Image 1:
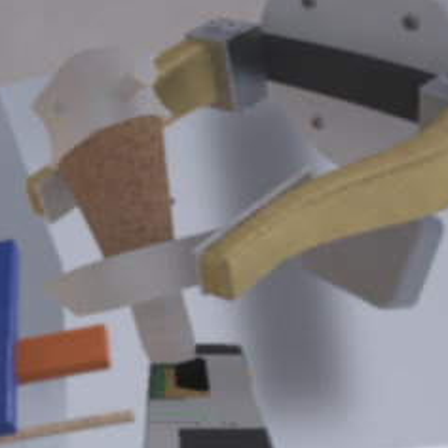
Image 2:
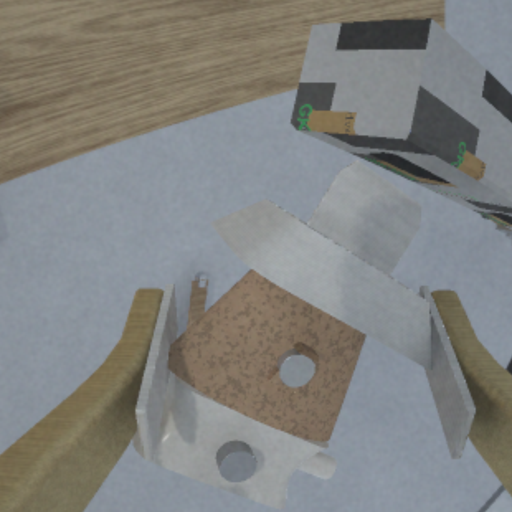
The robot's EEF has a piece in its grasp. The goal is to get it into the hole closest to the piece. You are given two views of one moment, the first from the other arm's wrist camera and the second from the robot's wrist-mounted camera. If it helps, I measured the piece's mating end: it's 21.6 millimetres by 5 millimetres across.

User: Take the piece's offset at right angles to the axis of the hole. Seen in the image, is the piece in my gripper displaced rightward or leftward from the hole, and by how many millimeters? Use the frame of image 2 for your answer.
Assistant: Leftward, 3.8 mm
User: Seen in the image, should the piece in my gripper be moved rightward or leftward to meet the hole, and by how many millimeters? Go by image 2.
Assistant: Rightward, 3.8 mm
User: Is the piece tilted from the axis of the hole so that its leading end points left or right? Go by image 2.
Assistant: Right
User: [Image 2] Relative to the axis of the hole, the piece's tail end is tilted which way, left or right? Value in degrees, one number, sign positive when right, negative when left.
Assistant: -19
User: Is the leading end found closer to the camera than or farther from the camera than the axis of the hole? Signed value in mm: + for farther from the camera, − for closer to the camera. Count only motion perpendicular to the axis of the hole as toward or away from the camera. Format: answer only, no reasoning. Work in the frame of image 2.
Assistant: 3.3
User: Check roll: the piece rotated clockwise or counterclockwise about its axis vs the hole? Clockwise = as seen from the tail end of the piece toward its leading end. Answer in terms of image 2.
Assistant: Counterclockwise
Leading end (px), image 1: (170,360)
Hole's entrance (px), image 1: (191,373)
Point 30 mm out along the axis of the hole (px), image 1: (192,247)
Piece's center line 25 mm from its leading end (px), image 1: (140,257)
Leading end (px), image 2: (386,181)
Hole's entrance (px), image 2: (409,167)
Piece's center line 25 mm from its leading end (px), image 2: (321,287)
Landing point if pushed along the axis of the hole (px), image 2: (390,165)
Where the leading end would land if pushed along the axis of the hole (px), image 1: (170,374)
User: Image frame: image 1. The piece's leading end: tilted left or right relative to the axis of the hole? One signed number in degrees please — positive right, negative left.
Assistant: 16
